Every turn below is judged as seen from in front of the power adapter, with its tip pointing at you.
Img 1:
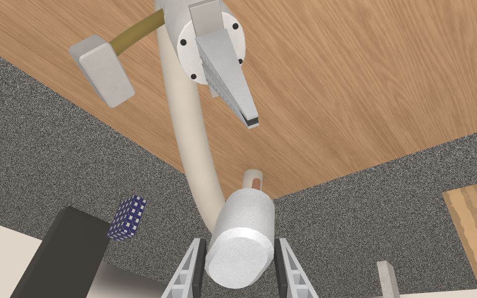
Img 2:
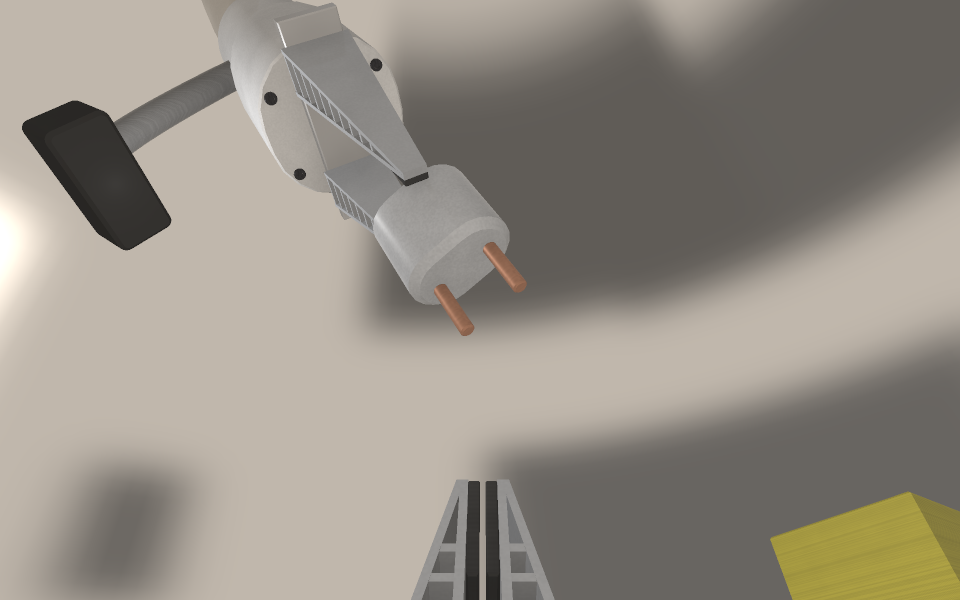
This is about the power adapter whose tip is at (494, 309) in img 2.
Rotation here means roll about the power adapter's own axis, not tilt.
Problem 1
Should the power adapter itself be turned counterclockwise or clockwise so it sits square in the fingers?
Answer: clockwise

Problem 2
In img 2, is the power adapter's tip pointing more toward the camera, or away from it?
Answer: toward
